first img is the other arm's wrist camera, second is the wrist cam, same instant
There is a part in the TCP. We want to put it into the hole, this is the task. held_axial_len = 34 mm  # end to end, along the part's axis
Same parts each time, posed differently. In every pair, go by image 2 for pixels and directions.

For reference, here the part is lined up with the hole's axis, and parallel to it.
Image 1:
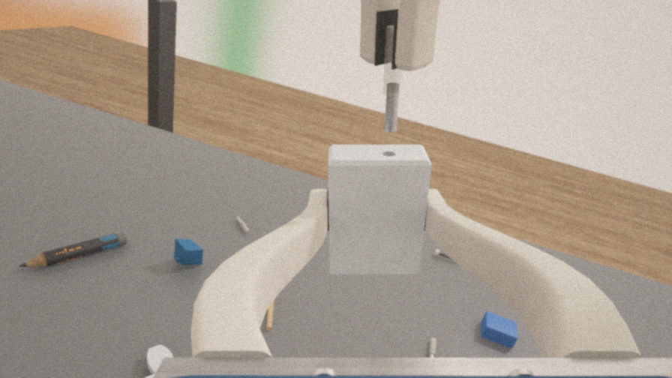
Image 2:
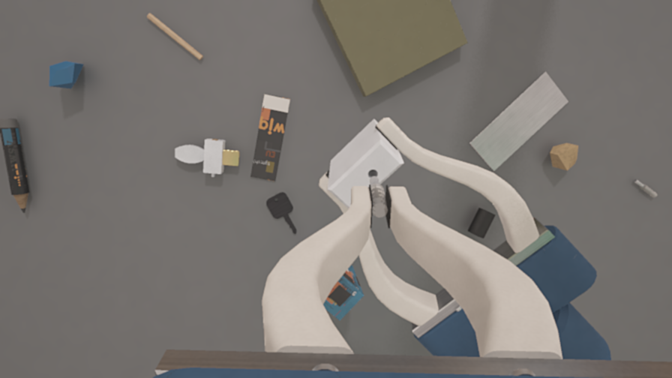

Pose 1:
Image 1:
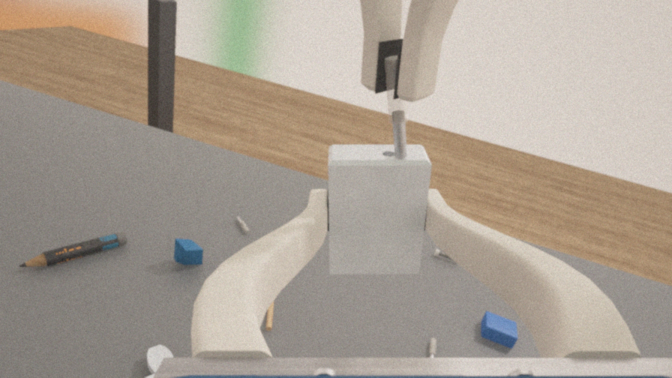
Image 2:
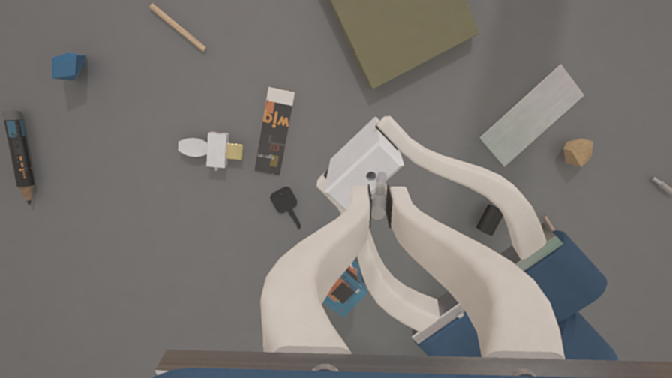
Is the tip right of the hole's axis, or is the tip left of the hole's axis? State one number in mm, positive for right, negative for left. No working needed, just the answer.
5.0
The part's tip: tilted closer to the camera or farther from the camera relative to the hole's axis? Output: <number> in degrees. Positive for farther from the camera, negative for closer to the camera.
-4

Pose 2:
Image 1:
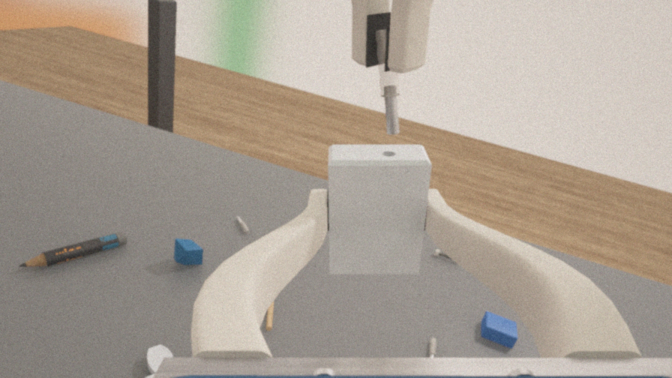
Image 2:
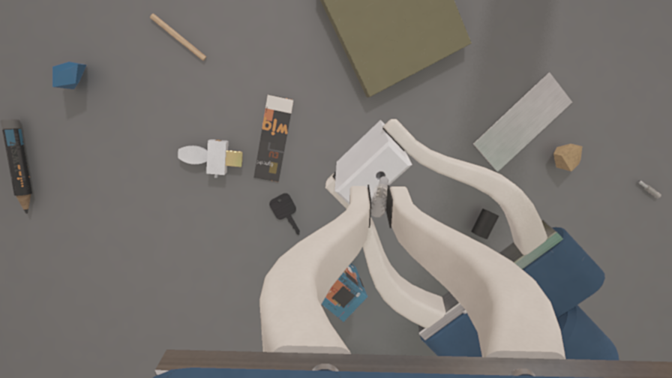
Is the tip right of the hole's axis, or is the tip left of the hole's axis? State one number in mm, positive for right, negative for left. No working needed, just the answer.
1.1

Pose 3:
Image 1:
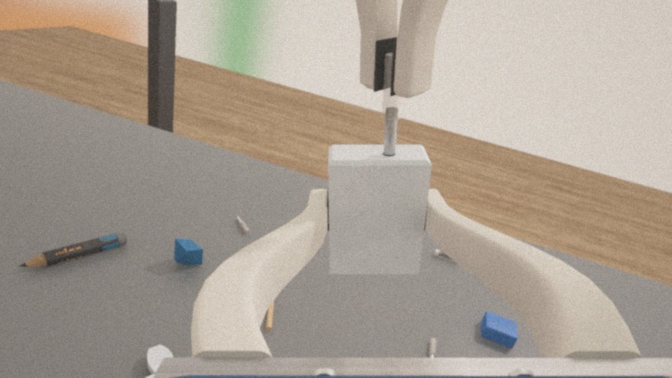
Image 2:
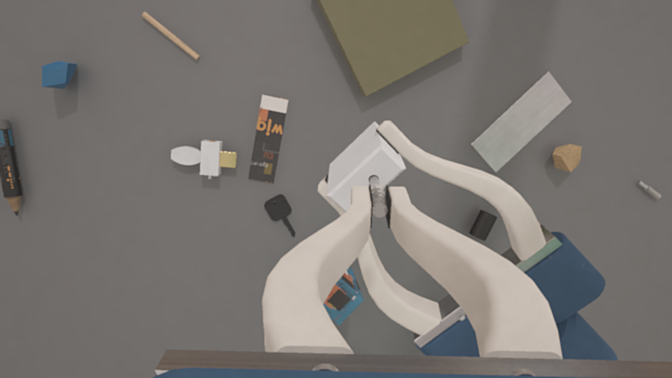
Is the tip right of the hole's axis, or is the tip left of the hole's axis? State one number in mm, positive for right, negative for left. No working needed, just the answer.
0.2
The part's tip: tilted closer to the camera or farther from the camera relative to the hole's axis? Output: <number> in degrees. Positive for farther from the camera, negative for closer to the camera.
0

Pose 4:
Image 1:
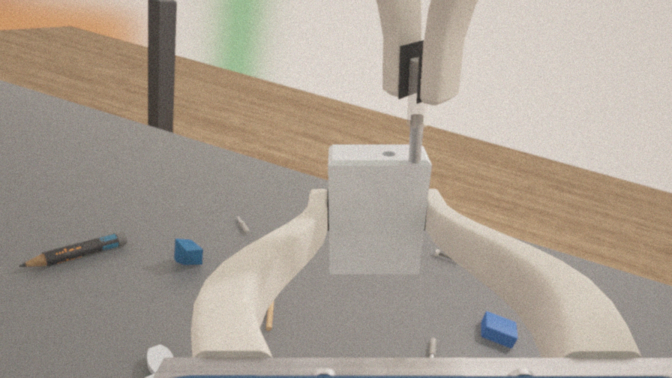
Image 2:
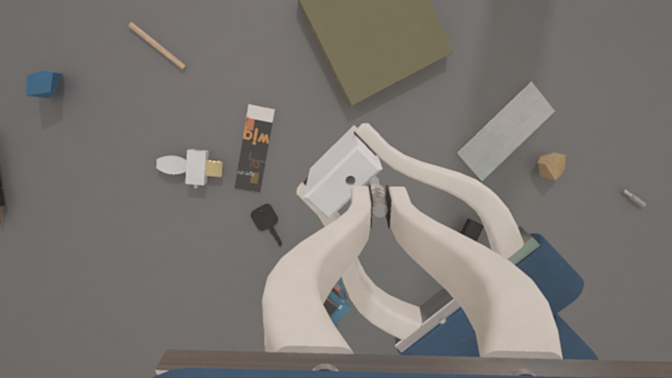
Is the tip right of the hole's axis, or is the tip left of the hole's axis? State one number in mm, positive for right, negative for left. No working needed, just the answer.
11.0
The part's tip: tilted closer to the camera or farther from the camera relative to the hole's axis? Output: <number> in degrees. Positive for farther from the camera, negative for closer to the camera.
-2
